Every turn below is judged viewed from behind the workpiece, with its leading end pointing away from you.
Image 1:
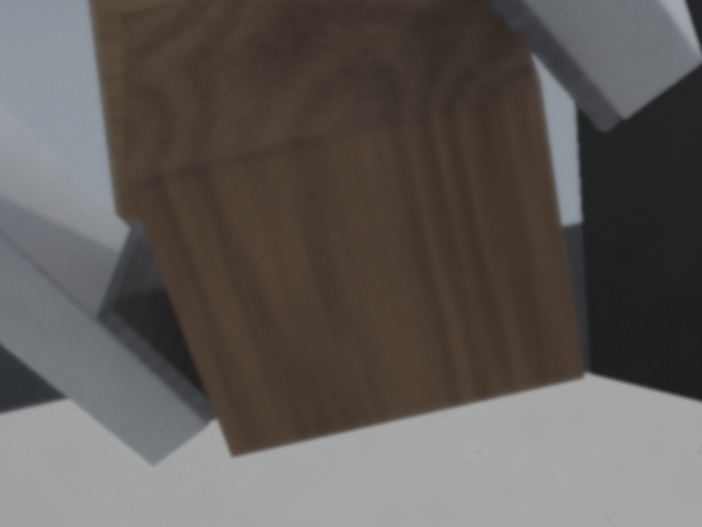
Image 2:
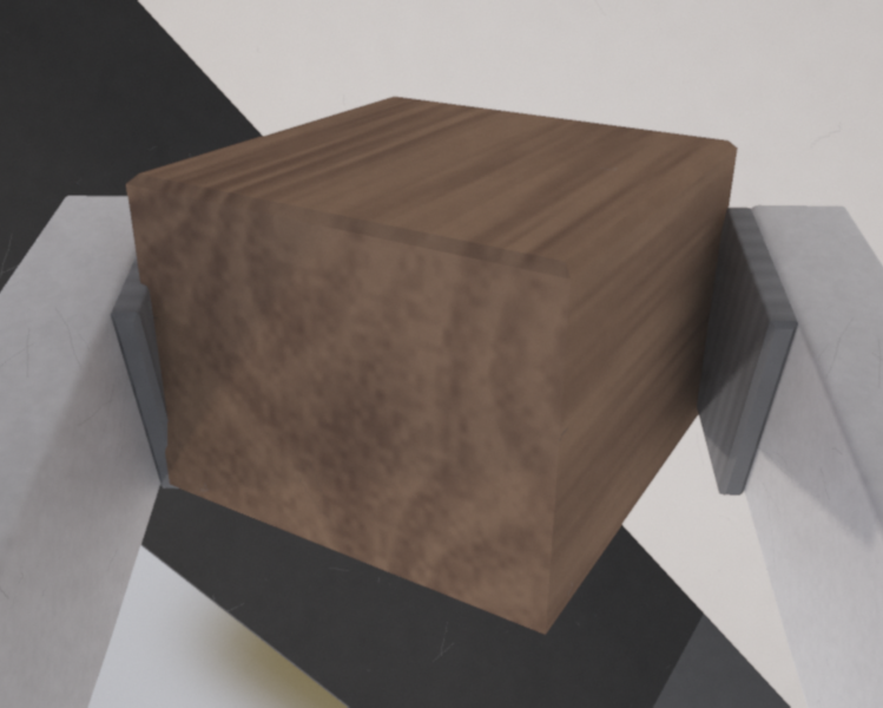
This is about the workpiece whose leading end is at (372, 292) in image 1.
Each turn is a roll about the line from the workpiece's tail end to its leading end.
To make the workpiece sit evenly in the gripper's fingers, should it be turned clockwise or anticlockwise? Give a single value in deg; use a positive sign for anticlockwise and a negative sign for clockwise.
-30
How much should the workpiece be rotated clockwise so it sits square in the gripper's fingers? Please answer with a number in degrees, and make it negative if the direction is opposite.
30
